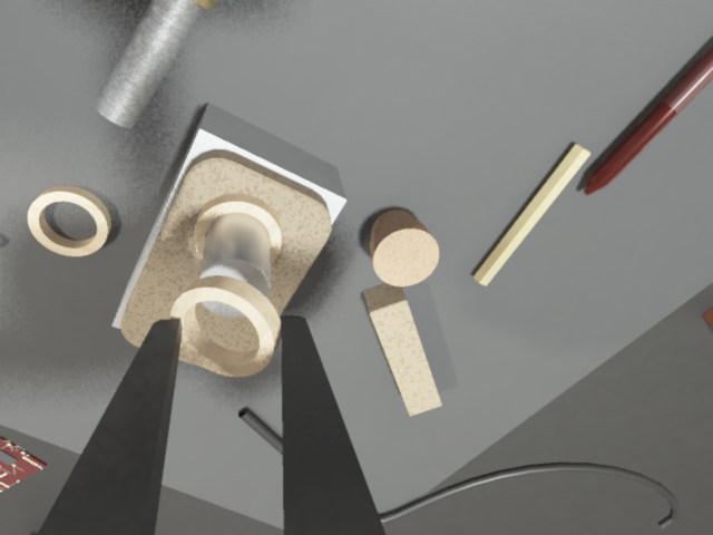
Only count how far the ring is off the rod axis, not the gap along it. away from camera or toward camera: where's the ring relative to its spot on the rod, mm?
away from camera, 1.3 mm
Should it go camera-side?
Yes.
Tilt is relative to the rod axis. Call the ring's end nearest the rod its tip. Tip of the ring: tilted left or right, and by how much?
Right by 21°
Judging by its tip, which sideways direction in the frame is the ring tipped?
Right
